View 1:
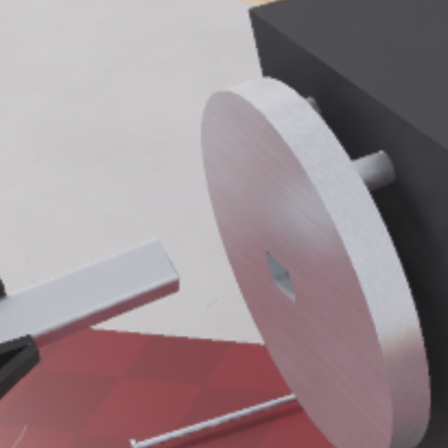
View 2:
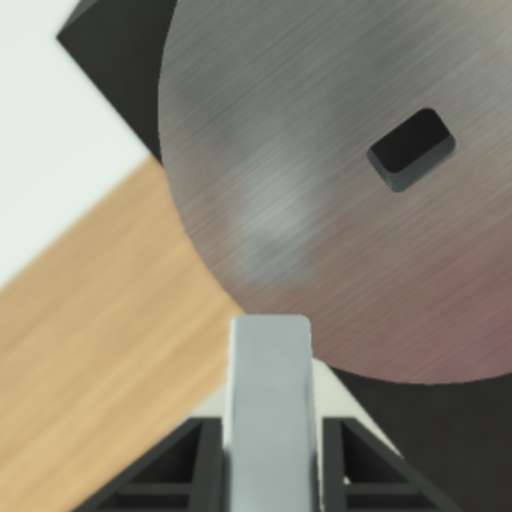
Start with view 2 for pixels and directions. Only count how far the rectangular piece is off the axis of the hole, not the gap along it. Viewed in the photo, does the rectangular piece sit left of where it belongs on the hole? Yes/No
Yes

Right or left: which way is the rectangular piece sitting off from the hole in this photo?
left

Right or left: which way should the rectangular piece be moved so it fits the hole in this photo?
right

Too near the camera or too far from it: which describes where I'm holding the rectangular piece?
Too far from it.

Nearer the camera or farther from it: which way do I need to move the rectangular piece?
Nearer the camera.

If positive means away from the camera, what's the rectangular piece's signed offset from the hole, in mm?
+16.4 mm

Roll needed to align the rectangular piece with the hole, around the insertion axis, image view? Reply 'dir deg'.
ccw 37.2

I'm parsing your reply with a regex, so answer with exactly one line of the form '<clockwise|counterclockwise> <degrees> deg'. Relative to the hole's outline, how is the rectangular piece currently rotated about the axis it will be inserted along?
clockwise 37.2 deg

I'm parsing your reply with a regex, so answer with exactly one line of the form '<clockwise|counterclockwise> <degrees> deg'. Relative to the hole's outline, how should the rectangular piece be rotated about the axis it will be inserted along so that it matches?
counterclockwise 37.2 deg
